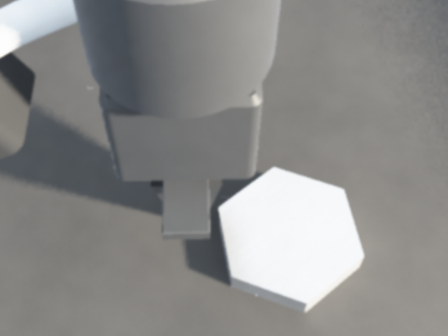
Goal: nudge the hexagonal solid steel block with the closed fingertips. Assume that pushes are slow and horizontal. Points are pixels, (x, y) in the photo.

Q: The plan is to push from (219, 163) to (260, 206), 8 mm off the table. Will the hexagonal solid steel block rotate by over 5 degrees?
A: No.
